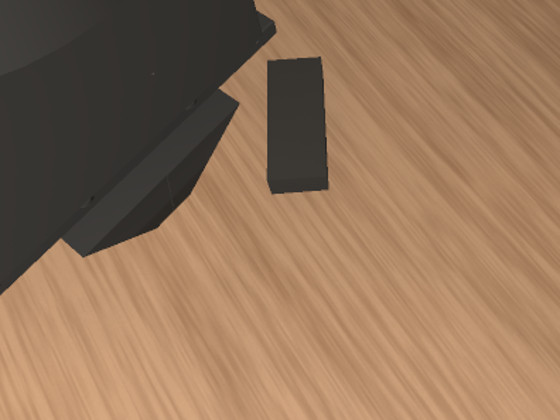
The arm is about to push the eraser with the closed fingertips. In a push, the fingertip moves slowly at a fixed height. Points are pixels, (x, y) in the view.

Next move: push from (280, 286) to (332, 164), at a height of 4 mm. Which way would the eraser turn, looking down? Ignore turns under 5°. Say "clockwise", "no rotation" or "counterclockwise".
counterclockwise
